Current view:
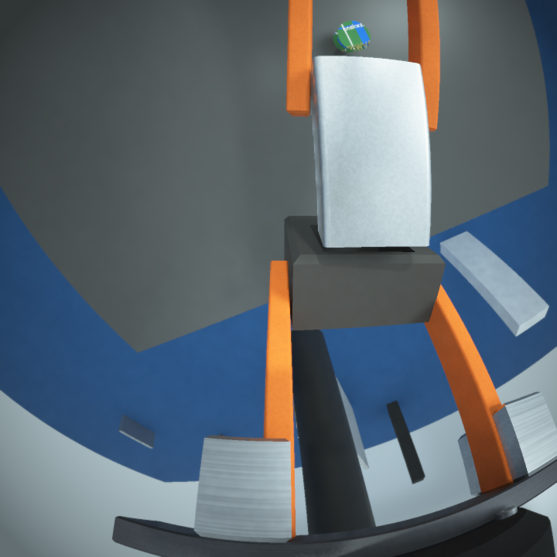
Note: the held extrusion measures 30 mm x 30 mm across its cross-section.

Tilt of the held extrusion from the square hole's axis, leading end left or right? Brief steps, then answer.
Leading end at (367, 236)
50 mm back along its center line: (359, 79)
If it were straight, that would be at (374, 74)
The difference has a component of 15.3 px left
At about 3.37 px/mm, that's 15.3 / 3.37 = 4.5 mm
Its tail end leans asin(4.5 / 50) = 5° that way, so its leading end points right
Answer: Right

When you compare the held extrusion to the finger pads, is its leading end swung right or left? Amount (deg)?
Right, 6 degrees

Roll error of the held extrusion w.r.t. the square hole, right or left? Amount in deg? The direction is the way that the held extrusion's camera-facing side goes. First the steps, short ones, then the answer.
Across its leading end, its midline runs from (320, 237) to (411, 235)
Matched to the square hole, that would run from (320, 238) to (409, 235)
So it's rolled about 6° left
Answer: Left, 6 degrees

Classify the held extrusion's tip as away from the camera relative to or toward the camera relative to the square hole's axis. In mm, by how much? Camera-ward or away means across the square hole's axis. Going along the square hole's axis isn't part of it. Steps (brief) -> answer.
Leading end at (367, 236), square hole at (357, 236)
Gap along the axis ≈ 3.8 mm
Pushed straight in, it lands at (366, 247)
Its miss has a component of 9.9 px toward the camera
Scale that way ≈ 0.88 px/mm
Offset = 9.9 / 0.88 = 11.2 mm
Answer: Toward, 11.2 mm

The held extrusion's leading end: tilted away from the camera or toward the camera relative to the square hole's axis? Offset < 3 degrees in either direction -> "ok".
Toward

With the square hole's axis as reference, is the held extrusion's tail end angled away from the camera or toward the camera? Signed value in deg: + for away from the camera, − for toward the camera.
6

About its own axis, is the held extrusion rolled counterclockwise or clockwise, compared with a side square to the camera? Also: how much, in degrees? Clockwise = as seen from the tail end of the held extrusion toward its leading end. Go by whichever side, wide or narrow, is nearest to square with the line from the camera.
Counterclockwise, 13 degrees

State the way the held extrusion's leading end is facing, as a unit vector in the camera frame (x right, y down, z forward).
[0.06, 0.94, 0.34]
